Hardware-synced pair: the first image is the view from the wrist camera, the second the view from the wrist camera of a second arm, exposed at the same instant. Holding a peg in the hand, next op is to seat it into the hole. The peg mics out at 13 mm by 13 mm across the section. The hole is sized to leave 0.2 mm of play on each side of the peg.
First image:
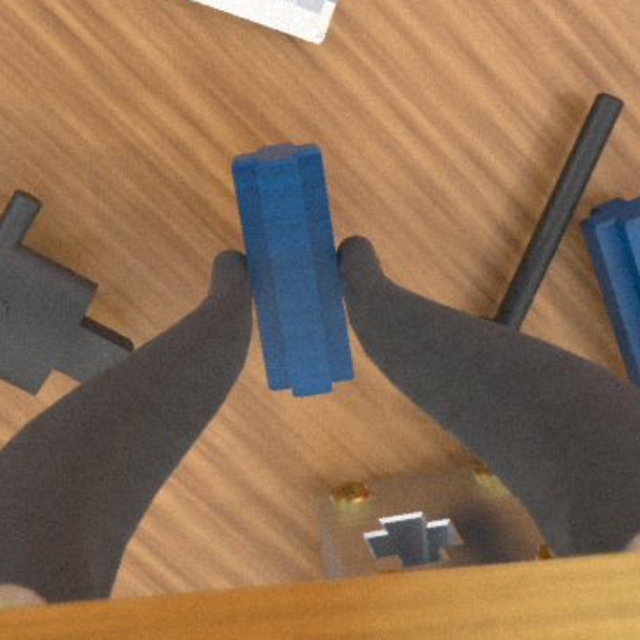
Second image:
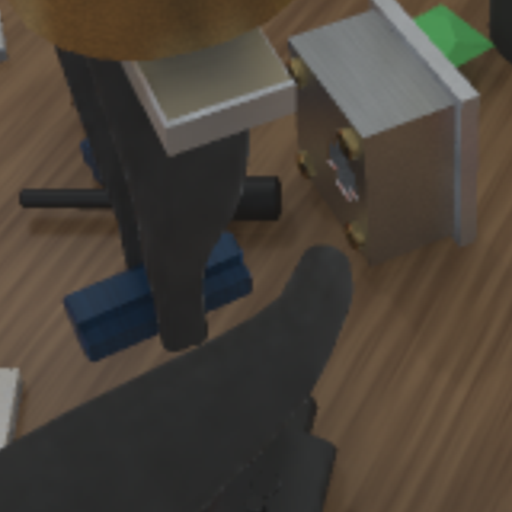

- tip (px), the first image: (311, 379)
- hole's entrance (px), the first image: (412, 538)
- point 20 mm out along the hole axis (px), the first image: (401, 423)
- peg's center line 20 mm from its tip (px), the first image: (291, 255)
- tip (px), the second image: (239, 260)
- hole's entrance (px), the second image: (341, 168)
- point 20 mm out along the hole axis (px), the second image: (255, 201)
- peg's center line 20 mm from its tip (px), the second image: (148, 299)
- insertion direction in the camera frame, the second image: [0.86, -0.34, 0.38]
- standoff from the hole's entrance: 29.3 mm
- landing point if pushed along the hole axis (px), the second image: (369, 208)
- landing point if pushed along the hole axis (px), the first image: (330, 550)
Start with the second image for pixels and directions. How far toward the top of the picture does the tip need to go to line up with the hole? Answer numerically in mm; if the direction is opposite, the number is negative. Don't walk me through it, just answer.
10.1
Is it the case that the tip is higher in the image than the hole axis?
no
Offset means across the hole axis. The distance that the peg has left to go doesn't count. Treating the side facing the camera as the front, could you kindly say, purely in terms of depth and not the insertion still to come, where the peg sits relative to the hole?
In front of it
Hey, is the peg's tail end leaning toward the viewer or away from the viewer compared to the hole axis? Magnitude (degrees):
2° toward
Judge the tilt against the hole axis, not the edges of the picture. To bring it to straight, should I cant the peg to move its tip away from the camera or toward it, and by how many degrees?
Tip toward the camera, 2°
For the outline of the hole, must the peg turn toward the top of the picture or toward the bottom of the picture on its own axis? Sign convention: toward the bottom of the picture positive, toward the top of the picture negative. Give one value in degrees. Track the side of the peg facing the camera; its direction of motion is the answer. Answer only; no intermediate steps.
-8
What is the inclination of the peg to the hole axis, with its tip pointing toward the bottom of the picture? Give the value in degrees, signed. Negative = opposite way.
-2
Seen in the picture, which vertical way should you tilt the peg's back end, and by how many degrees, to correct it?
Up, 2°
